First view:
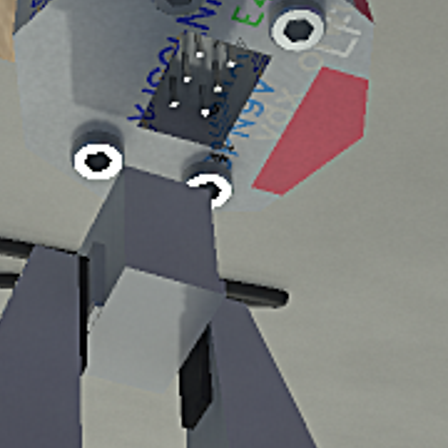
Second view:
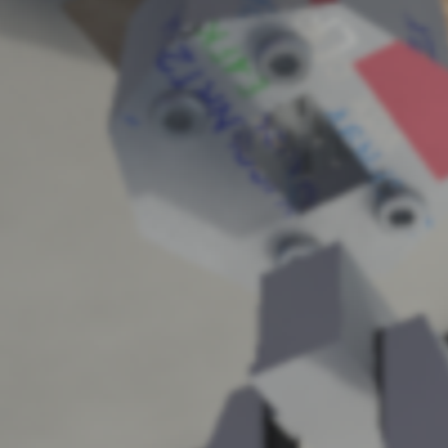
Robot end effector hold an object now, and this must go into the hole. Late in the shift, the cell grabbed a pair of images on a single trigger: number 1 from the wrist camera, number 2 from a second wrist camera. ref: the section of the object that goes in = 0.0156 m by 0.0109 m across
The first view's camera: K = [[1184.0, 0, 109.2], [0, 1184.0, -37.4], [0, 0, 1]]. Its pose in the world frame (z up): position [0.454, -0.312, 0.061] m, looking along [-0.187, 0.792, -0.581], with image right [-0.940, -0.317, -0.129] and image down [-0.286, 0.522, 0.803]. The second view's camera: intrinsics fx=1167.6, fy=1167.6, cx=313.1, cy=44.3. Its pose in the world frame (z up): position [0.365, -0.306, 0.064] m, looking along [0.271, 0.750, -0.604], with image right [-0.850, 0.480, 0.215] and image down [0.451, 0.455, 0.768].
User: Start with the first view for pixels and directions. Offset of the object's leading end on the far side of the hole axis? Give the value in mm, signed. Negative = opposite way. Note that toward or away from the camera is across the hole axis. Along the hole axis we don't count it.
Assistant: +10
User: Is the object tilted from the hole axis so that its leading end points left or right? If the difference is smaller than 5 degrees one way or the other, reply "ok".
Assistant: ok
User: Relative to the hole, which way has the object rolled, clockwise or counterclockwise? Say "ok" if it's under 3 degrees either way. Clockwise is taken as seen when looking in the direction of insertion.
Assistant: ok
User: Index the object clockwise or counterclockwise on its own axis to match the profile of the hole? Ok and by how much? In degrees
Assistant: Counterclockwise, 2 degrees
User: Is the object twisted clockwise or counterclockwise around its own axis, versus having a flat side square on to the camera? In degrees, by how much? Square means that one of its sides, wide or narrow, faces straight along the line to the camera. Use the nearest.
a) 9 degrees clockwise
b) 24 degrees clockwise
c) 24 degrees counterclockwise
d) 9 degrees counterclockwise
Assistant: b
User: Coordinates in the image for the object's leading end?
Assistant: (141,221)
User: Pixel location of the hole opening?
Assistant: (203,92)
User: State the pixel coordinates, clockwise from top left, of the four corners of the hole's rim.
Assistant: (184,30), (272,56), (220,149), (136,126)
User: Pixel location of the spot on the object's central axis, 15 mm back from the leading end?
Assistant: (144,319)
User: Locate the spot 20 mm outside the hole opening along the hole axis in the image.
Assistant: (214,209)
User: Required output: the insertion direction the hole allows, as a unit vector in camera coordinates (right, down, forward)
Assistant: [0.00, -0.55, 0.83]
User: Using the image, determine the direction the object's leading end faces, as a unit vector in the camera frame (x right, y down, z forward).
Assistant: [0.00, -0.53, 0.85]
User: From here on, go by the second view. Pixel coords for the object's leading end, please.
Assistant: (332,297)
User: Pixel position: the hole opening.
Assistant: (303,156)
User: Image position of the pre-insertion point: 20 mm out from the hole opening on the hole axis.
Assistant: (306,270)
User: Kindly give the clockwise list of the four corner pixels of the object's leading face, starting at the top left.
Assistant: (260,272), (339,237), (402,321), (325,352)
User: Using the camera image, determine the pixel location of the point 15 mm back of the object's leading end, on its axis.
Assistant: (334,393)
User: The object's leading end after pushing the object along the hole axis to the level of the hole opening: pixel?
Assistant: (329,230)
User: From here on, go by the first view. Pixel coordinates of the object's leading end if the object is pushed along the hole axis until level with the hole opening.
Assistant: (139,153)
